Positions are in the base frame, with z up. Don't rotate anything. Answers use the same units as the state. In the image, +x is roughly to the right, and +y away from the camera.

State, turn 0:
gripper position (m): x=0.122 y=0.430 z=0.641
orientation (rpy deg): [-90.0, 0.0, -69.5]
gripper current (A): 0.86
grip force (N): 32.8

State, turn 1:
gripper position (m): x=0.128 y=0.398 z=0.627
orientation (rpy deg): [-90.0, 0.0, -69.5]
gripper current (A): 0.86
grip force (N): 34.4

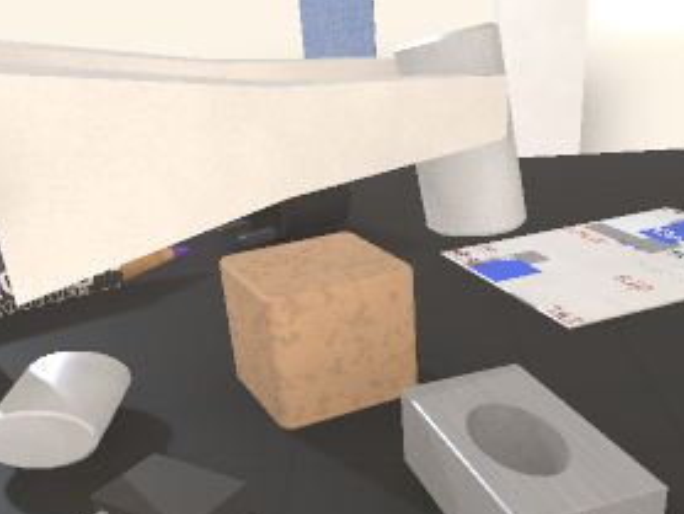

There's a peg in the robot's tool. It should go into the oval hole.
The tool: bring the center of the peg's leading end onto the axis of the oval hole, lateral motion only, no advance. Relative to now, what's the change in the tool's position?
x=0.007 y=-0.022 z=0.000

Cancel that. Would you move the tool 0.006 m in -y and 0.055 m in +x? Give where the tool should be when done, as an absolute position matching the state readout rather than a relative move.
x=0.183 y=0.392 z=0.627
